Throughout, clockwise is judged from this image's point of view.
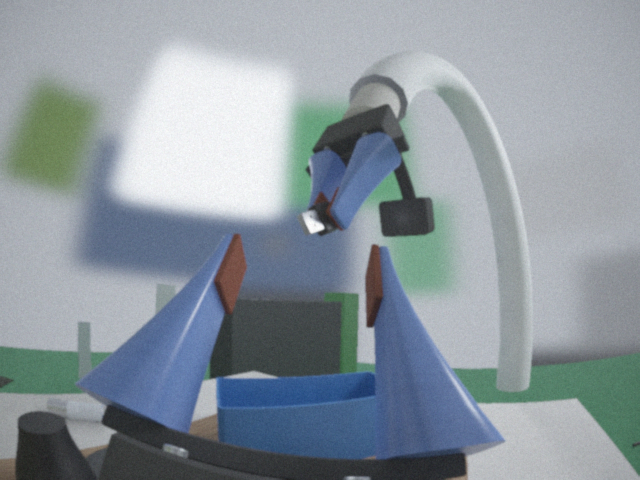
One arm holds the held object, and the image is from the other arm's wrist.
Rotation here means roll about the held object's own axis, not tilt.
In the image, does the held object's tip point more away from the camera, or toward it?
Toward
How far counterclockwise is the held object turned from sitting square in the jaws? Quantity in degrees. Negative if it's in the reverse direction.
16.0
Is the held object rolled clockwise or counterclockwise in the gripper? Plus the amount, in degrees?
16.0° counterclockwise
